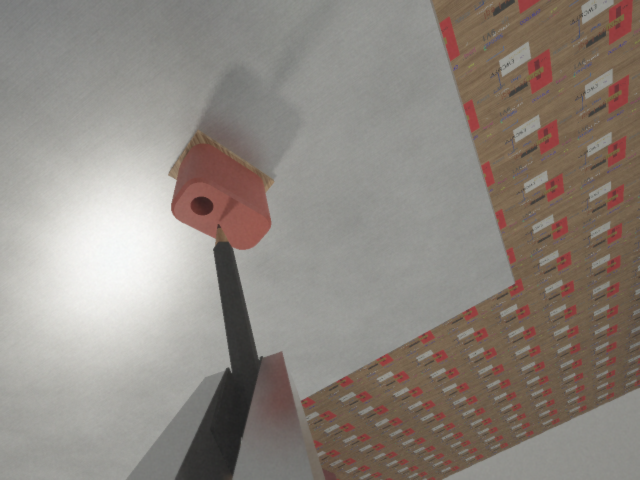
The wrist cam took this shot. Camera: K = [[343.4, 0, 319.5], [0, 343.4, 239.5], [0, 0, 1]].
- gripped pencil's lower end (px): (218,224)
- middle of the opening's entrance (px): (202,206)
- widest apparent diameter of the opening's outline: 23 px
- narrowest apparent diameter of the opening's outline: 19 px
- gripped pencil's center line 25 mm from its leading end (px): (224,253)
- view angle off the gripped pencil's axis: 32 degrees
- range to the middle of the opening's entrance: 17.6 cm
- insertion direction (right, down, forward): [-0.22, -0.59, 0.78]
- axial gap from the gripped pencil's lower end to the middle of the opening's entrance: 1.5 mm
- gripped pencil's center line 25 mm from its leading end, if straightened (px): (217,255)
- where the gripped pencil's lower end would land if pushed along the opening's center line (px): (218,222)
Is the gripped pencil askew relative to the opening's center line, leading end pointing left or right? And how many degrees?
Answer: 6 degrees left
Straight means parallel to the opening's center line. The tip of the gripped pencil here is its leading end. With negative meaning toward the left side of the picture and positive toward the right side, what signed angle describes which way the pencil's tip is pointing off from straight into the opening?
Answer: -6°
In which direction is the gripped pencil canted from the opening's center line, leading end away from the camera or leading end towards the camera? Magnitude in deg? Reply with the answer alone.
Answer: 2 degrees away
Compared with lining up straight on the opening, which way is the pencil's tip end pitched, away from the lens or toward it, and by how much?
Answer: Away from the lens, 2°
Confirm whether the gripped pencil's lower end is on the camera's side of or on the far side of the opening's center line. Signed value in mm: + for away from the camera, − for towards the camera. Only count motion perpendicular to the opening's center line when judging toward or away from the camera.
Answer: +9.1
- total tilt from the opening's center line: 6 degrees
